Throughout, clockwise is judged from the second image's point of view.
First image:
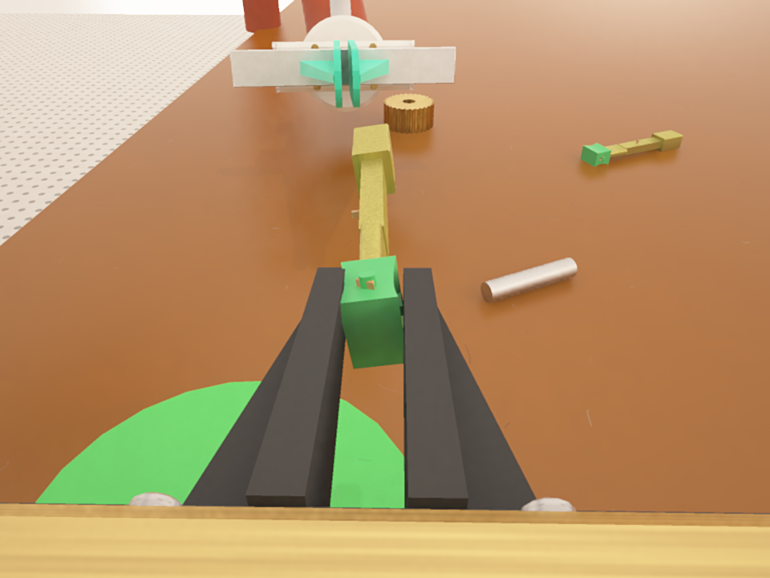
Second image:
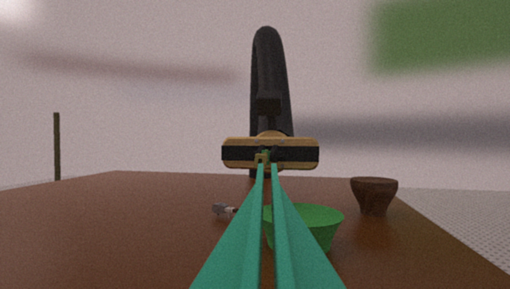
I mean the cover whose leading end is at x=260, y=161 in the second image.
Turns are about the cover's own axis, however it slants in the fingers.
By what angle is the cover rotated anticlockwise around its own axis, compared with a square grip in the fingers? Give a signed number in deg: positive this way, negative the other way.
-7.5
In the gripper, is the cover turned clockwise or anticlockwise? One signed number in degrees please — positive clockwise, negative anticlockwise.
+7.5
